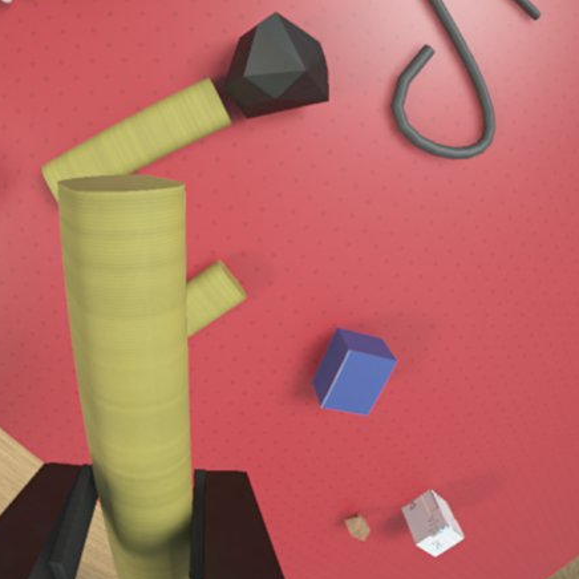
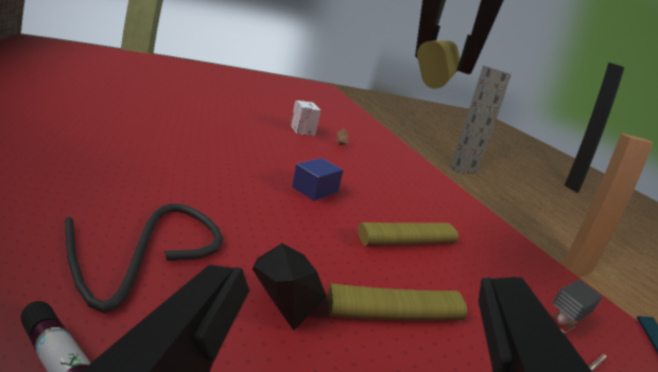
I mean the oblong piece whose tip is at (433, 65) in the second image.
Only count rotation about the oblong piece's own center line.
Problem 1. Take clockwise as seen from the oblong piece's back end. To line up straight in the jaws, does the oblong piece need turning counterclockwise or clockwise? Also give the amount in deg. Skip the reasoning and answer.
counterclockwise, 28.3°
